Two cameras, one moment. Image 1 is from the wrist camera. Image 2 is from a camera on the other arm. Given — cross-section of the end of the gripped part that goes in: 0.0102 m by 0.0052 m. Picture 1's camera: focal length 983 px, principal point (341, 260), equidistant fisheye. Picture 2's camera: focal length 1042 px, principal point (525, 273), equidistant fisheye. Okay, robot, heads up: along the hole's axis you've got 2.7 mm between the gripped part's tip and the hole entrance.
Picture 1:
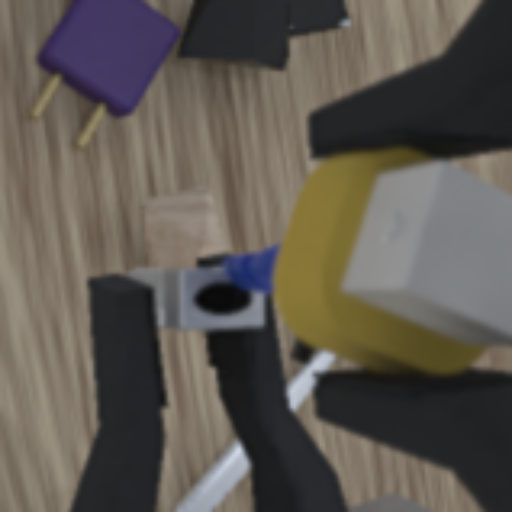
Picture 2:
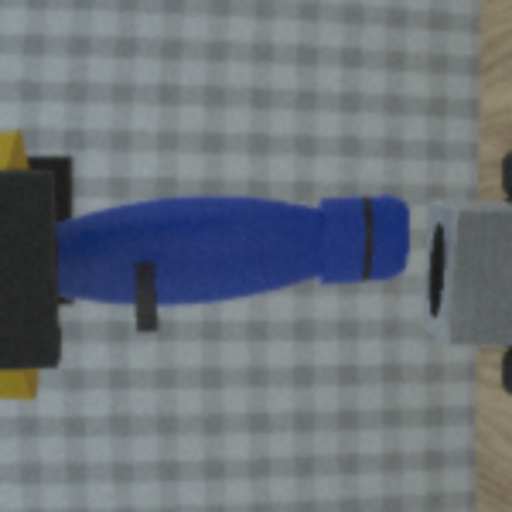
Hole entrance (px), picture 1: (223, 298)
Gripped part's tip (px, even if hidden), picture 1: (248, 274)
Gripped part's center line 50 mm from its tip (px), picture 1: (421, 262)
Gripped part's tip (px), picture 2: (404, 237)
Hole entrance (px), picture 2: (436, 270)
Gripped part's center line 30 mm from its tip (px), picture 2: (124, 256)
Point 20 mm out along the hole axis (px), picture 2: (248, 266)
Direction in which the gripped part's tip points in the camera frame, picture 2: [0.94, -0.07, 0.34]
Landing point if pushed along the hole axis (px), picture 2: (428, 238)
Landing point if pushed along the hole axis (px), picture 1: (240, 274)

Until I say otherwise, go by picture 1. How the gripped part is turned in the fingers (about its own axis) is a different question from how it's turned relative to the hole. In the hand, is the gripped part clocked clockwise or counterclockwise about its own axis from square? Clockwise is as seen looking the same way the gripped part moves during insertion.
Clockwise

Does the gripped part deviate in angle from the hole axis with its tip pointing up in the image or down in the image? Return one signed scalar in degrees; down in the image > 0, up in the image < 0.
+1

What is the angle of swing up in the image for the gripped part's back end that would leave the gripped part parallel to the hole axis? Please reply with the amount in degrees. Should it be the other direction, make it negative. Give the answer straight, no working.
-1

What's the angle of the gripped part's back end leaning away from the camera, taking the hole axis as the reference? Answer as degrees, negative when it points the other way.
-6

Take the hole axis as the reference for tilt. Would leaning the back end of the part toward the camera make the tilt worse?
Yes

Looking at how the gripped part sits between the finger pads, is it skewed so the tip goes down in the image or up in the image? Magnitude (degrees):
Down, 2 degrees

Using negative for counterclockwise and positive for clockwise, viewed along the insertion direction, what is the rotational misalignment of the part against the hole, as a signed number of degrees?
+22°

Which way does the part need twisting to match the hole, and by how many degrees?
Counterclockwise, 22°

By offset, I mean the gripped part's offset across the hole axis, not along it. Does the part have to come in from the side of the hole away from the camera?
Yes

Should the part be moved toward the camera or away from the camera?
toward the camera

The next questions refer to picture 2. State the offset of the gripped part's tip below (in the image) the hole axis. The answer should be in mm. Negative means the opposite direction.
-3

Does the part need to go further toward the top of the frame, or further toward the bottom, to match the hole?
Further toward the bottom
